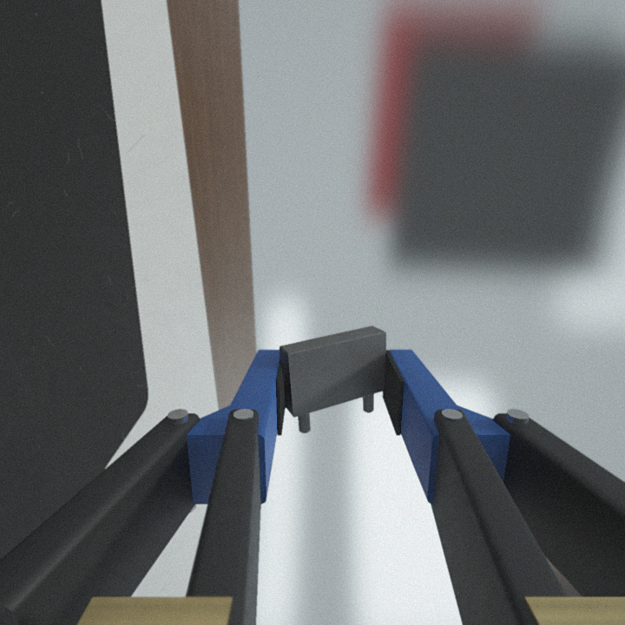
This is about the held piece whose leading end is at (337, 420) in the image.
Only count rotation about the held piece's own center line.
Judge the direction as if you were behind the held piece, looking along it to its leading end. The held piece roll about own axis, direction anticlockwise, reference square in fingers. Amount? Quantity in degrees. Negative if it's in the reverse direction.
25
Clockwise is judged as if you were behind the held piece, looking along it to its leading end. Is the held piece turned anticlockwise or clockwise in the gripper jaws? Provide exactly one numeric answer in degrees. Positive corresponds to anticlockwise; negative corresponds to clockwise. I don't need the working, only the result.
25
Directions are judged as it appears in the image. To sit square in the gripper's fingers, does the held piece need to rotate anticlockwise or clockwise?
Clockwise
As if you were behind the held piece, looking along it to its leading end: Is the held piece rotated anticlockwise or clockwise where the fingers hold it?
Anticlockwise
